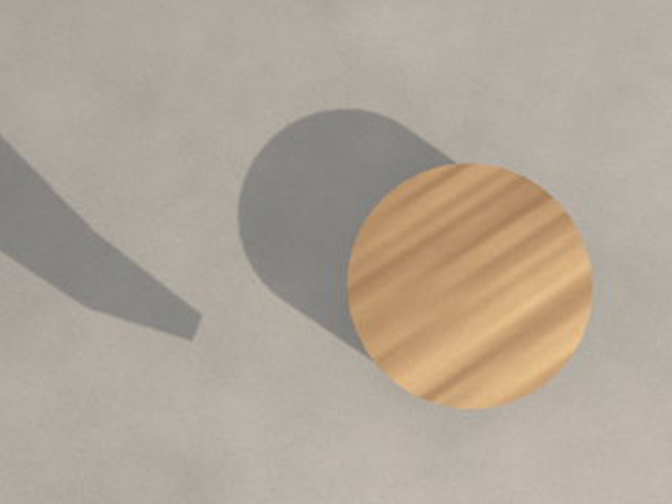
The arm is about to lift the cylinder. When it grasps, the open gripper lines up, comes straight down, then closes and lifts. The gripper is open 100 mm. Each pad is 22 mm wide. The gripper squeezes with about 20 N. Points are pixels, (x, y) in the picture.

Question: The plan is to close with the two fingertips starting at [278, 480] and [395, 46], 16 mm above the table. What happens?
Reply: A finger catches its edge, and pushes it aside.
